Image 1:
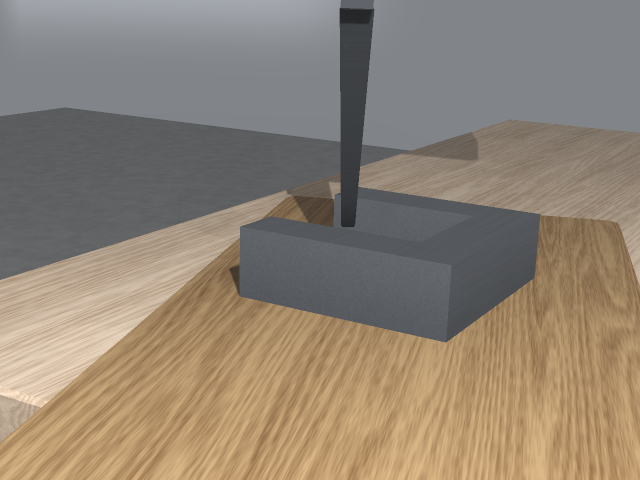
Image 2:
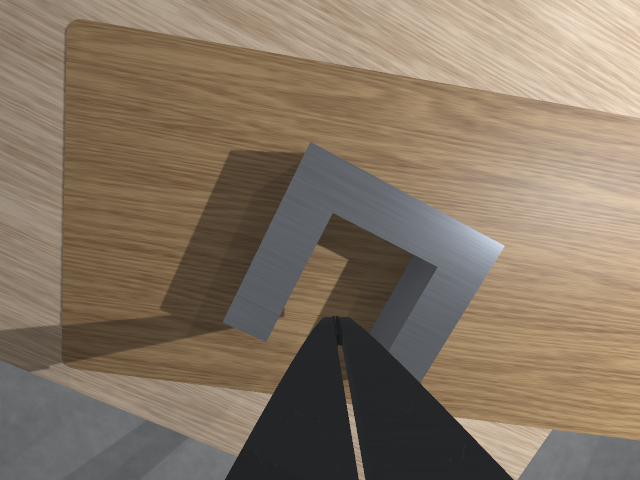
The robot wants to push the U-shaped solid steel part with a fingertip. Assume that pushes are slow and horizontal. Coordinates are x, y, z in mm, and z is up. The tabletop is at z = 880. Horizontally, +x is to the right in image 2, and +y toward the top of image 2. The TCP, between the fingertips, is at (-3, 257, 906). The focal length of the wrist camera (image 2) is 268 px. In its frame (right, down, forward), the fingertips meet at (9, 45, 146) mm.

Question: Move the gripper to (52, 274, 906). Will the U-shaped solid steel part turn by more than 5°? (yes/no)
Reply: yes
